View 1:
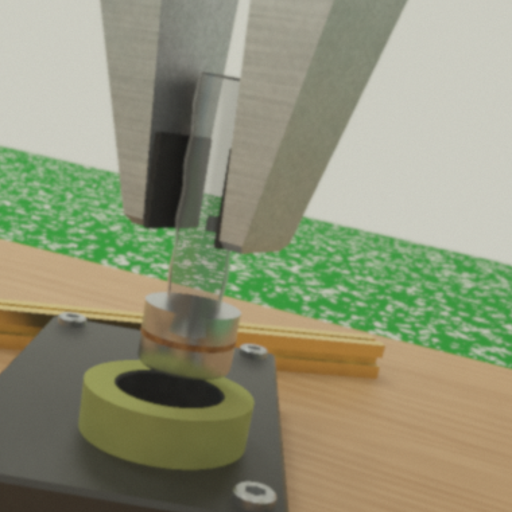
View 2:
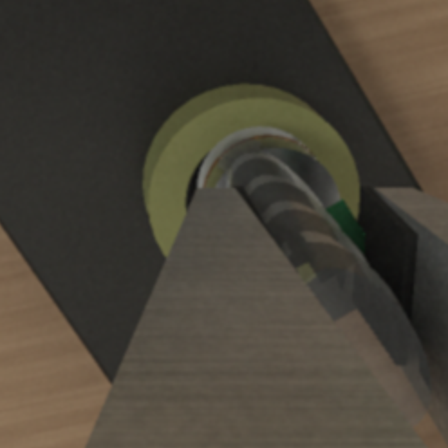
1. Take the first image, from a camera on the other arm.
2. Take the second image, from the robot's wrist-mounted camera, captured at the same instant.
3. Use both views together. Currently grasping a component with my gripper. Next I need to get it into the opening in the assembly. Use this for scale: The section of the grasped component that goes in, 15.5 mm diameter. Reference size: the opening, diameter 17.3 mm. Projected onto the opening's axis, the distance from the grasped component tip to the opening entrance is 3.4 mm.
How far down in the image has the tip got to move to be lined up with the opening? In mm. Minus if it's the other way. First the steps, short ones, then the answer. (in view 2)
Tip at (257, 183), opening at (254, 200)
Gap along the axis ≈ 3.4 mm
Pushed straight in, it lands at (251, 175)
Its miss has a component of 25.2 px up in the image
Scale that way ≈ 7.23 px/mm
Offset = 25.2 / 7.23 = 3.5 mm
Answer: +3.5
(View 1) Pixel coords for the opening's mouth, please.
(169, 388)
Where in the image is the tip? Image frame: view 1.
(183, 364)
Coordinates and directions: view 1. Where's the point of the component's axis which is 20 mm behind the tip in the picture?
(203, 243)
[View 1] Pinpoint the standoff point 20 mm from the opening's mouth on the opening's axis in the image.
(189, 266)
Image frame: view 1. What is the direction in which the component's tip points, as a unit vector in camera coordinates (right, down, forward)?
[-0.17, 0.91, 0.38]
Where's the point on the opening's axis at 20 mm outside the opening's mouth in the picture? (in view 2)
(290, 260)
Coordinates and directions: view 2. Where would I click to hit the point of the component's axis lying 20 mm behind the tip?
(295, 243)
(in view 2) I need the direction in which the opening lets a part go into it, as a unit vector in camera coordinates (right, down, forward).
[0.00, -0.21, 0.98]
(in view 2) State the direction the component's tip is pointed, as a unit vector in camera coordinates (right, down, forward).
[0.00, -0.21, 0.98]
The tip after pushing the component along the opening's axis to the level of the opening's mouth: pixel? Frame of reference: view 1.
(180, 383)
